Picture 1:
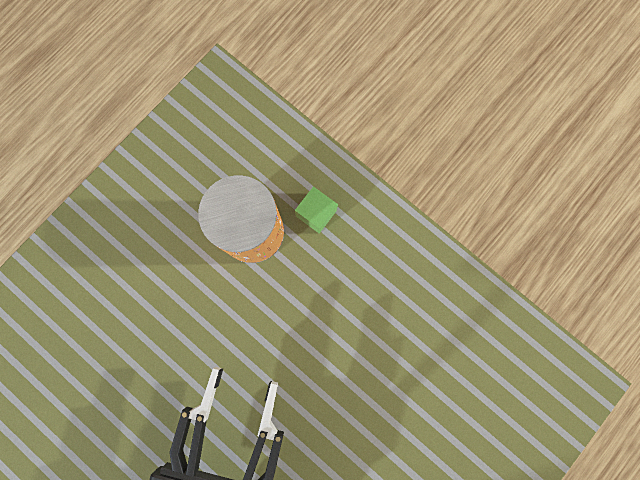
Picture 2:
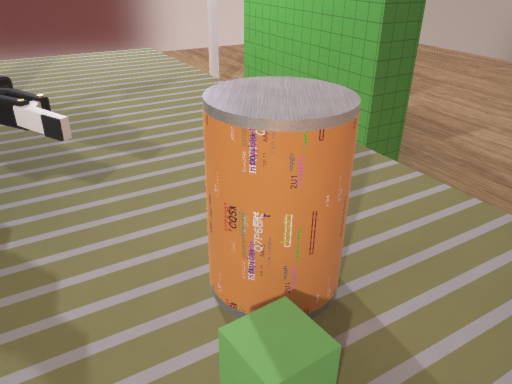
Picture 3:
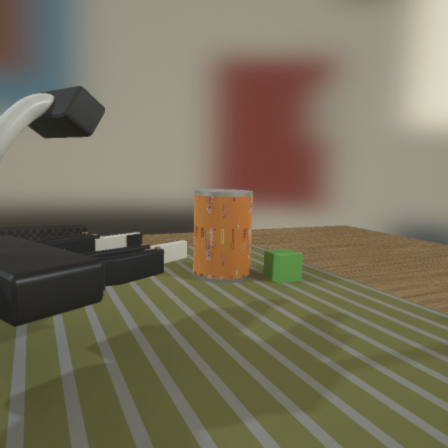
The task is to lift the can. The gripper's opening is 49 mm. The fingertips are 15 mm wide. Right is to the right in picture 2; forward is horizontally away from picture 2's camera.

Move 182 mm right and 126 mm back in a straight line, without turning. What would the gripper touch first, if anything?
The can
